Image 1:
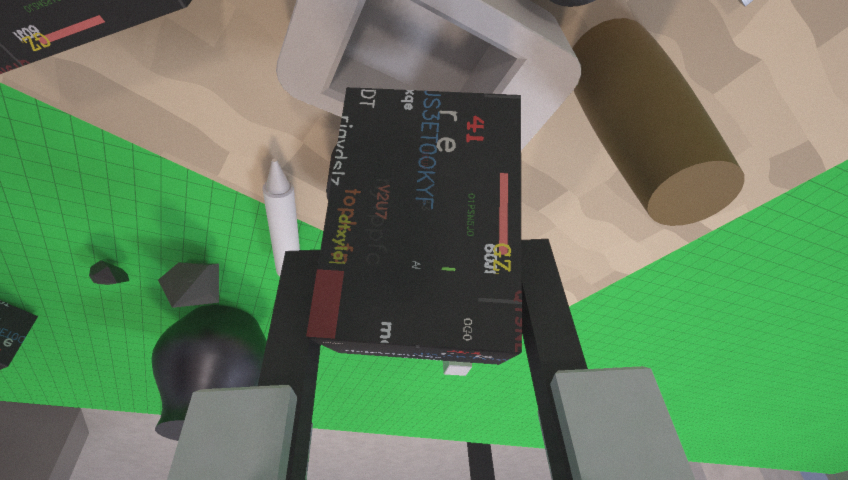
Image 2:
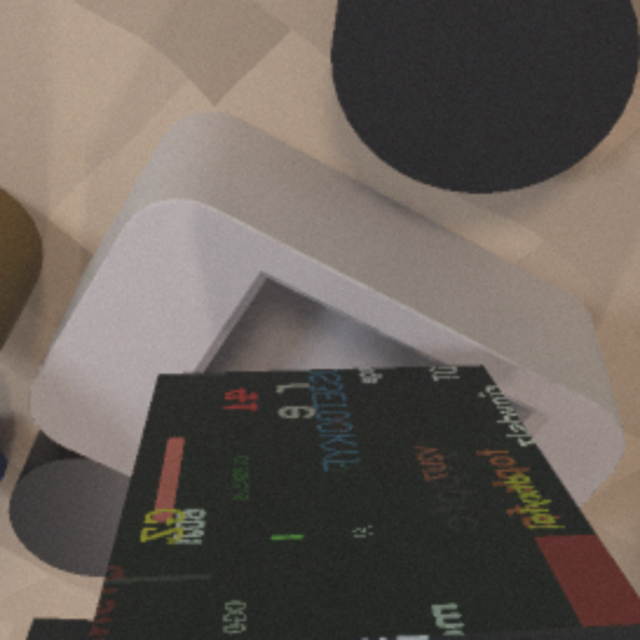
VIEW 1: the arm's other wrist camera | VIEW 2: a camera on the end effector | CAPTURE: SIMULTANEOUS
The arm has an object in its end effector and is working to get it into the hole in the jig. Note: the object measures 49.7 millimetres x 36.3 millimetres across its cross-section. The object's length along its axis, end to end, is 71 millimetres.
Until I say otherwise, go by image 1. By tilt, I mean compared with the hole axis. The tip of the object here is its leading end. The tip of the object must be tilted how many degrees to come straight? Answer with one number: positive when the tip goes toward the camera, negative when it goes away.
-21°
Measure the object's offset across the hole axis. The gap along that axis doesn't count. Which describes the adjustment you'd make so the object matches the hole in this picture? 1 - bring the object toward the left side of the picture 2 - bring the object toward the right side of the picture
1
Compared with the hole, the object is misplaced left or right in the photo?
Right
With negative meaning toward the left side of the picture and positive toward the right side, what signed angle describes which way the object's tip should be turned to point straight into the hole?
-8°
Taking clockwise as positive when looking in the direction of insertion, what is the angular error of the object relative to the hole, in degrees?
-30°
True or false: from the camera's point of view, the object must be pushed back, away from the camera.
False
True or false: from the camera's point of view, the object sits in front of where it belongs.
False
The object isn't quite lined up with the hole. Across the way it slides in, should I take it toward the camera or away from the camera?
toward
